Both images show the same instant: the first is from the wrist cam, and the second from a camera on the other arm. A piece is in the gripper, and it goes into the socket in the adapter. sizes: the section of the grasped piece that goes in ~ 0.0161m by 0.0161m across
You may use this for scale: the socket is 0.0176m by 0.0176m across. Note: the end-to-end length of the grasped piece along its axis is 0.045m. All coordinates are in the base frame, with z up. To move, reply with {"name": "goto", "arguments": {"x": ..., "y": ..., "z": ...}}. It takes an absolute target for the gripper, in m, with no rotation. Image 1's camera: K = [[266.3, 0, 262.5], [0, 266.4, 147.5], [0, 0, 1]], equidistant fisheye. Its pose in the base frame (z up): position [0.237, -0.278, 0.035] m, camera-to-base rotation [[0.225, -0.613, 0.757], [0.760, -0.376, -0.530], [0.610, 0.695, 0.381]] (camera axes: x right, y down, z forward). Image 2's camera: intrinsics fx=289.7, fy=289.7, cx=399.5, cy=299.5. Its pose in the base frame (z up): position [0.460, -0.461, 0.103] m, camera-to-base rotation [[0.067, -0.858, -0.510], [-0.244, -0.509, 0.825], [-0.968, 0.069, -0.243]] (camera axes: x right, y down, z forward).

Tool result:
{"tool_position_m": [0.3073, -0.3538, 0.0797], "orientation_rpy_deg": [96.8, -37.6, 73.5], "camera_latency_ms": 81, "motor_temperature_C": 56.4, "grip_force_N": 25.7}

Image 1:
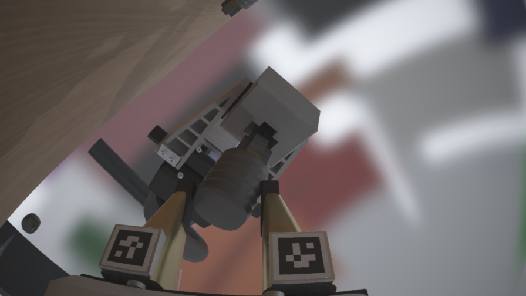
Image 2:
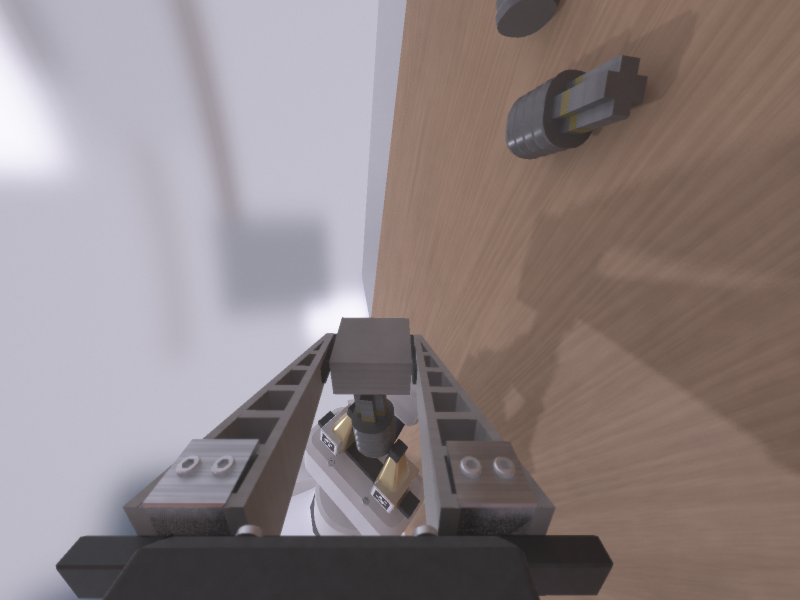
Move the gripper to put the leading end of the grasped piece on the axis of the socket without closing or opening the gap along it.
{"name": "goto", "arguments": {"x": 0.3074, "y": -0.3516, "z": 0.0780}}

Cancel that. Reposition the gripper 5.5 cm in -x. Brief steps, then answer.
Now at [0.3073, -0.3538, 0.0797]
Move by [-0.0550, 0.0000, 0.0000]
x: 0.3073 - 0.0550 = 0.2523
y: -0.3538 + 0.0000 = -0.3538
z: 0.0797 + 0.0000 = 0.0797
=> {"name": "goto", "arguments": {"x": 0.2523, "y": -0.3538, "z": 0.0797}}
